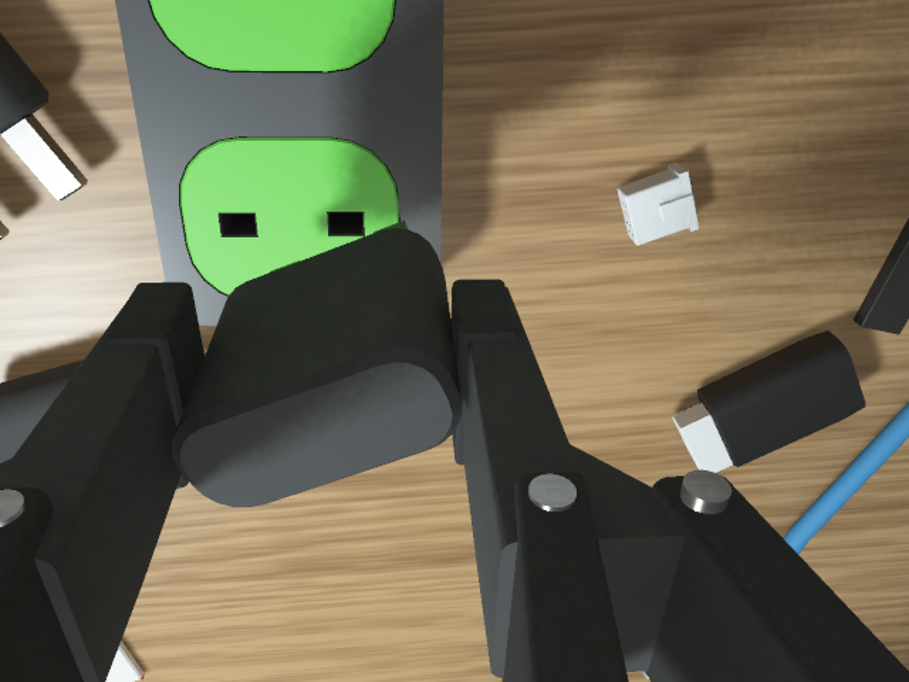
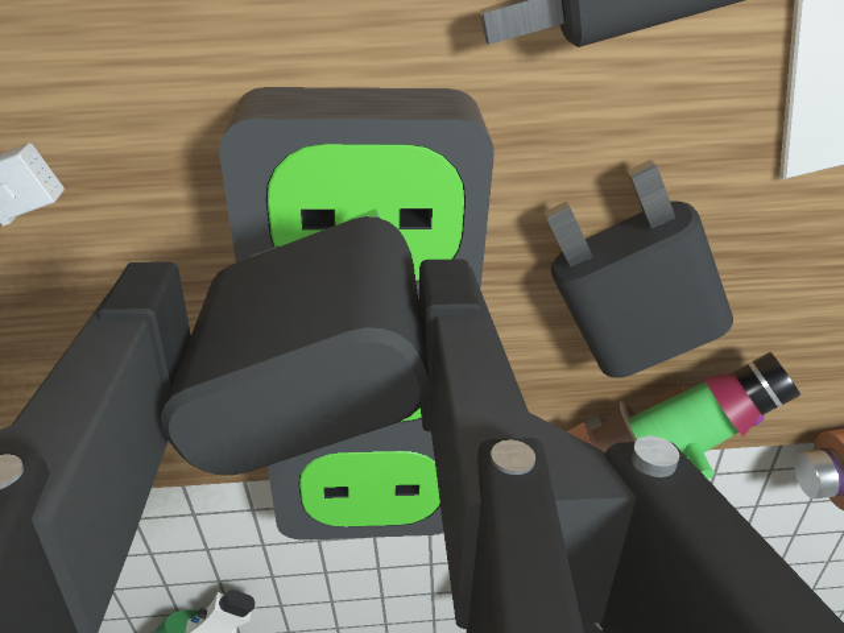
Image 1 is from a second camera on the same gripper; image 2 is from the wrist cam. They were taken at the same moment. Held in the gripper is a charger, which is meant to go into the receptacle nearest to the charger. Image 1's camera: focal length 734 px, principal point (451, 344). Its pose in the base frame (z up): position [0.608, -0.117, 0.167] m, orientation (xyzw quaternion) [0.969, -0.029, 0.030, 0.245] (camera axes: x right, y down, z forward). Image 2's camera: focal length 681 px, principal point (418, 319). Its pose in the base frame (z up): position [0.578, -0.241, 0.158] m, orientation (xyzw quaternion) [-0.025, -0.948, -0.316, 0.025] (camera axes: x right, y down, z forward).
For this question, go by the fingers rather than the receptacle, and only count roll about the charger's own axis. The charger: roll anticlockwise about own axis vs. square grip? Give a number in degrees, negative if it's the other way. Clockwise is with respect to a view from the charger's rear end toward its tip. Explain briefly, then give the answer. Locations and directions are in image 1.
Across its tip, its midline runs from (275, 278) to (408, 228)
Square in the fingers, that would run from (266, 254) to (413, 253)
So it's rolled about 22° anticlockwise
So: 22
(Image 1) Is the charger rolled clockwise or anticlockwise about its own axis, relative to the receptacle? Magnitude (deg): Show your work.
Across its tip, its midline runs from (275, 278) to (408, 228)
Matched to the receptacle, that would run from (266, 254) to (413, 253)
So it's rolled about 22° anticlockwise
So: anticlockwise, 22°
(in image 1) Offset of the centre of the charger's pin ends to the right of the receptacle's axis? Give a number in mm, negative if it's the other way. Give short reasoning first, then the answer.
Tip at (340, 253), receptacle at (292, 224)
Gap along the axis ≈ 12.0 mm
Pushed straight in, it lands at (344, 232)
Its miss has a component of 52.2 px to the right
Scale that way ≈ 4.93 px/mm
Offset = 52.2 / 4.93 = 10.6 mm
So: 10.6
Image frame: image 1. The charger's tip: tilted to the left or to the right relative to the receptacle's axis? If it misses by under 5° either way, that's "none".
none
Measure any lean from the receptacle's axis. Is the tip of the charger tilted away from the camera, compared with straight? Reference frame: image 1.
No
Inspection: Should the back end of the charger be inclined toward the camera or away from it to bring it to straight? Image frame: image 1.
The back end should be inclined 4° toward the camera.
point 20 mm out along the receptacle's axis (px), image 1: (279, 260)
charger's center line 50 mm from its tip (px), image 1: (319, 411)
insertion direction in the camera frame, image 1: [-0.07, -0.47, 0.88]
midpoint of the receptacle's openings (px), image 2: (367, 219)
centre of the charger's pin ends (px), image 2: (316, 239)
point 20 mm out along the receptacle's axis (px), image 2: (367, 266)
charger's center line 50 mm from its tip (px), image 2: (297, 387)
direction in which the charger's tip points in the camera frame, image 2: [-0.07, -0.54, 0.84]
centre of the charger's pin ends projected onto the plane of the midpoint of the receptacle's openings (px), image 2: (319, 212)
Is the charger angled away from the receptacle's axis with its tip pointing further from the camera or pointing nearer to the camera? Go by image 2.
further
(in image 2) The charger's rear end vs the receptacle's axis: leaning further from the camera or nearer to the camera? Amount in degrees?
nearer, 4°
